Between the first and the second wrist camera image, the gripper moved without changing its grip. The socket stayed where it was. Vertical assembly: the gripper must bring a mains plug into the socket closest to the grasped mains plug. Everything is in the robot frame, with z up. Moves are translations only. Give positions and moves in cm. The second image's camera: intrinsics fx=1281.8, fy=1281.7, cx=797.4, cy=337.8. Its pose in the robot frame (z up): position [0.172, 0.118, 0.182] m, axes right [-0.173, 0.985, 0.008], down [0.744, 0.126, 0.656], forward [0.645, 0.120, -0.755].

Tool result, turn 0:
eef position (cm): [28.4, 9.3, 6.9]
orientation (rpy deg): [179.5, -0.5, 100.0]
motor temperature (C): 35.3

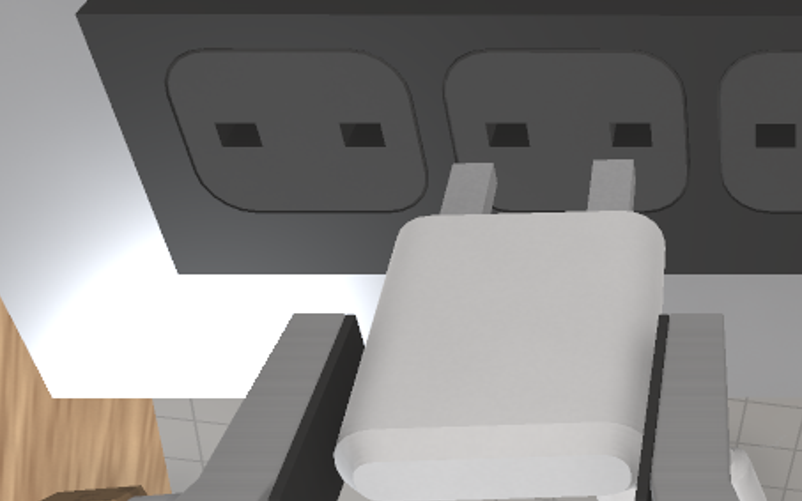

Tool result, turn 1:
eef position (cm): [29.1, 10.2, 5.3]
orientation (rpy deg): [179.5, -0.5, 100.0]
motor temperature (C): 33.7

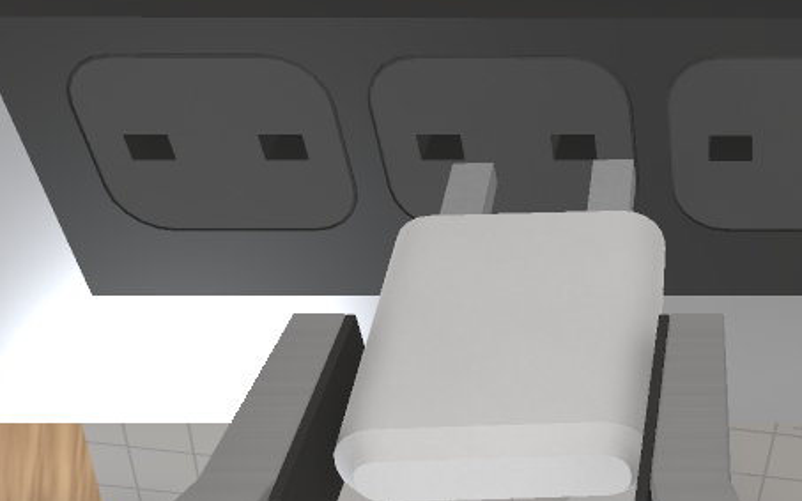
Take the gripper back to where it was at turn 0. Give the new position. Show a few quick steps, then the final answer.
Now at [29.1, 10.2, 5.3]
Move by [-0.7, -0.9, 1.6]
x: 29.1 - 0.7 = 28.4
y: 10.2 - 0.9 = 9.3
z: 5.3 + 1.6 = 6.9
Answer: [28.4, 9.3, 6.9]
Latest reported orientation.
[179.5, -0.5, 100.0]
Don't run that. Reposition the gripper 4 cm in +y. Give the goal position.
[29.1, 14.2, 5.3]
